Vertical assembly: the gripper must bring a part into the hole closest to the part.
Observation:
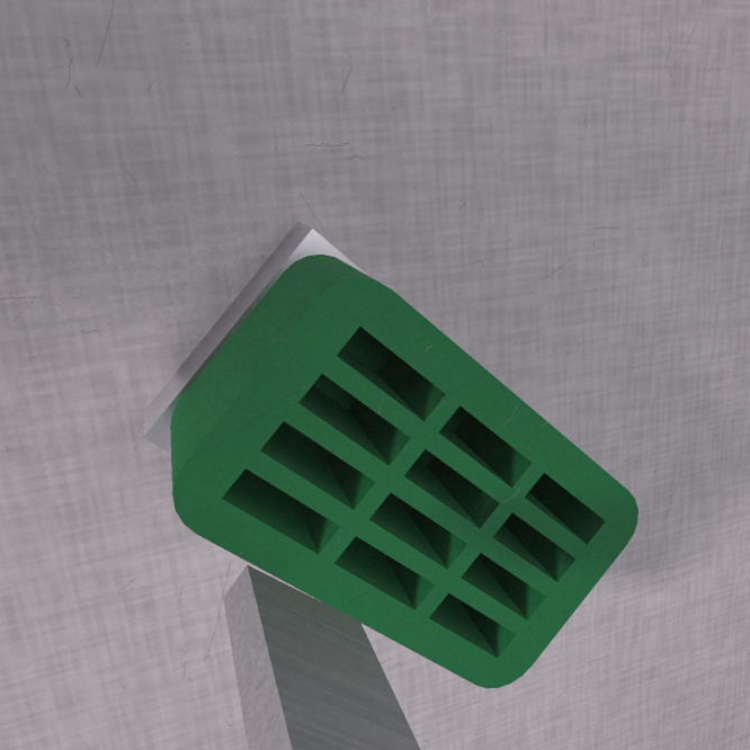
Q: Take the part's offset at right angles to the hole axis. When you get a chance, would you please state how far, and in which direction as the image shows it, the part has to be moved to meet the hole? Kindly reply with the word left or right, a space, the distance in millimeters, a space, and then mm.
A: right 3 mm
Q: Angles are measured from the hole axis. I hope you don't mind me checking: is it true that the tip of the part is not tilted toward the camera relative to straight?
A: Yes
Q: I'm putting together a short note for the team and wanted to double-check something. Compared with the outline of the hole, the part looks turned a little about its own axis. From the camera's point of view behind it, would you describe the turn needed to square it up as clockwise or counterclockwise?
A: Clockwise
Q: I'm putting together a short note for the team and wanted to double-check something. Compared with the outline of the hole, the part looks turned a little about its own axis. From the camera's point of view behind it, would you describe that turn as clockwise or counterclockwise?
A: Counterclockwise
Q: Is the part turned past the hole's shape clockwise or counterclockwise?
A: counterclockwise
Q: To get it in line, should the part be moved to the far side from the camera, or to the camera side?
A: To the camera side, 3 mm.
